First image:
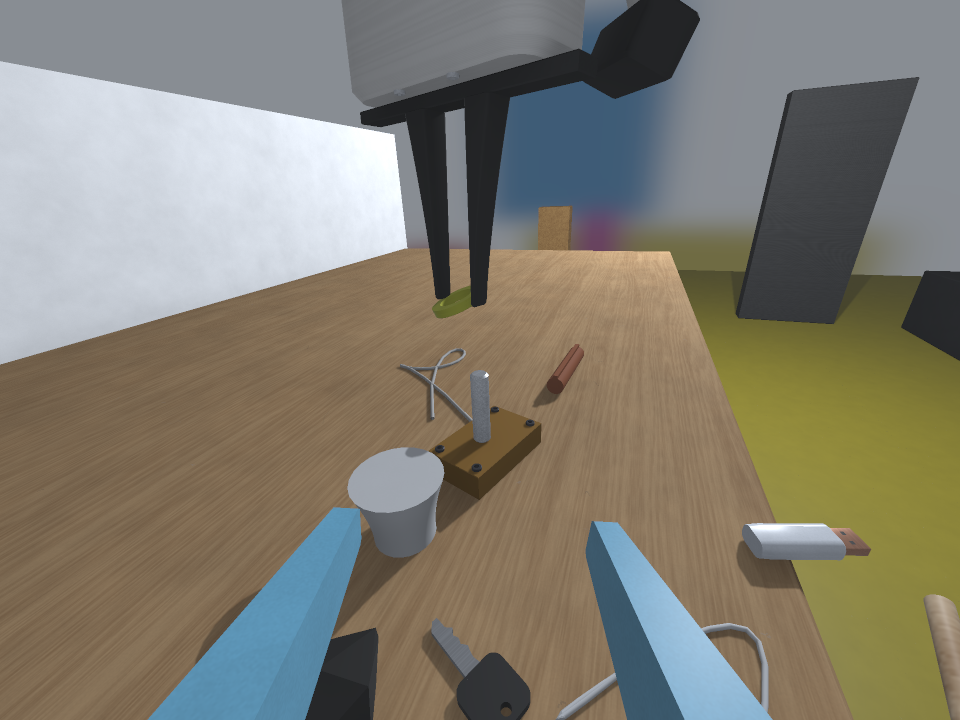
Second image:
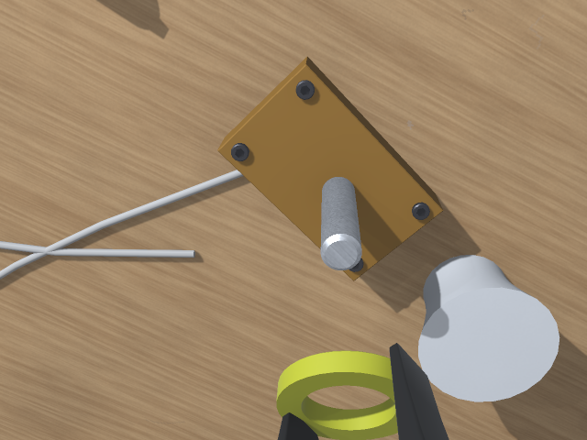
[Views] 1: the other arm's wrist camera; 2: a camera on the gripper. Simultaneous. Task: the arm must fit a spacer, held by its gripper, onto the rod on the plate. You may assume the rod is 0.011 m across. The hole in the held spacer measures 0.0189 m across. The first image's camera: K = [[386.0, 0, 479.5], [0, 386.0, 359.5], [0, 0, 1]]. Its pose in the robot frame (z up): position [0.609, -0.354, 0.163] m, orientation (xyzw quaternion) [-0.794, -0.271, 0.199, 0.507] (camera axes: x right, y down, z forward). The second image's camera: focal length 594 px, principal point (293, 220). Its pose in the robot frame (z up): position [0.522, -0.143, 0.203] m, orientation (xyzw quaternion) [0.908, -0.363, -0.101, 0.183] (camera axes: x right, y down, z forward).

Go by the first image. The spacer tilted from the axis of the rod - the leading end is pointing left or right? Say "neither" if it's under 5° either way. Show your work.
Leading end at (459, 304)
10 mm back along its center line: (451, 288)
If it were straight, that would be at (458, 286)
The difference has a component of 7.0 px left
At about 1.89 px/mm, that's 7.0 / 1.89 = 3.7 mm
Its back end leans asin(3.7 / 10) = 22° that way, so its leading end points right
So: Right

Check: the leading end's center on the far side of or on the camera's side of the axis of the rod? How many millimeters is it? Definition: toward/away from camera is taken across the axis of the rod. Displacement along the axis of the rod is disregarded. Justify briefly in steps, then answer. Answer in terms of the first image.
The first image: leading end at (459, 304), rod at (479, 373)
The second image: leading end at (348, 387), rod at (341, 254)
Let g be the gap along the axis, d the offset away from the first image's camera, and s the offset to the right in the first image
s ≈ -8.8 mm
In the first image it looks 37.4 mm out along the axis: 0.9 g + 0.44 d + 0.01 s = 37.4
In the second image it looks 0.1 mm across the axis (right is positive): -0.99 d + 0.15 s = 0.1
Solving: g = 42.4 mm, d = -1.4 mm
So: Camera's side, 1.4 mm

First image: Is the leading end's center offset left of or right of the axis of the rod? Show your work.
Leading end at (459, 304), rod at (479, 373)
Gap along the axis ≈ 42.3 mm
Pushed straight on, it lands at (464, 375)
Its miss has a component of 14.9 px left
Scale that way ≈ 1.7 px/mm
Offset = 14.9 / 1.7 = 8.8 mm
So: Left
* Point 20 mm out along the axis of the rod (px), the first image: (477, 341)
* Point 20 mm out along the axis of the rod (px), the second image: (343, 294)
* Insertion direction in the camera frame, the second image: [0.05, -0.41, 0.91]
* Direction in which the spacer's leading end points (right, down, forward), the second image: [0.06, -0.72, 0.69]
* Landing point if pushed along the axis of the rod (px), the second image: (343, 283)
